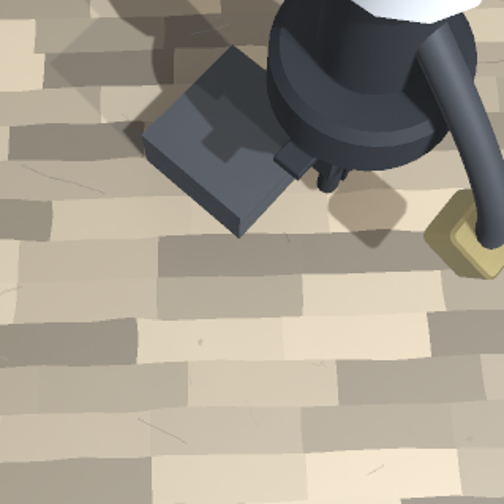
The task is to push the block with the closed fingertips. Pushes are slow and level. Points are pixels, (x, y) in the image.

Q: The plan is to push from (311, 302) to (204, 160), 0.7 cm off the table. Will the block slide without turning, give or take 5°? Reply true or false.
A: false
